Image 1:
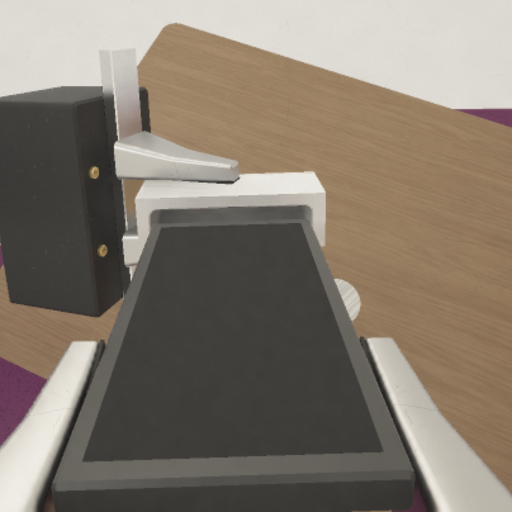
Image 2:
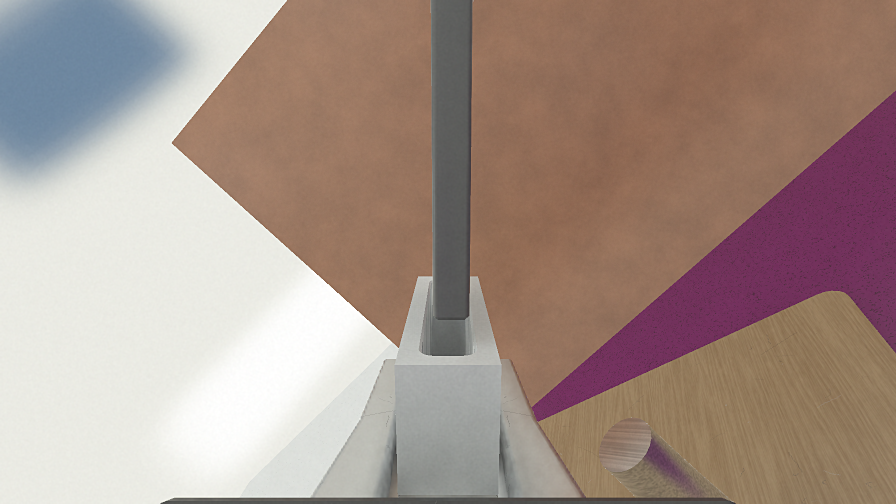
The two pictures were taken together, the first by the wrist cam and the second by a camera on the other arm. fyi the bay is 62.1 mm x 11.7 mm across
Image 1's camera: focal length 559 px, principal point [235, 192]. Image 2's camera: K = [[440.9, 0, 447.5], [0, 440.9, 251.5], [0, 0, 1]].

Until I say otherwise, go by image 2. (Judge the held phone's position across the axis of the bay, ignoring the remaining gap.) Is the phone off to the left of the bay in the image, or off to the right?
It's off to the right.

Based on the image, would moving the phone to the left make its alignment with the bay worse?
No
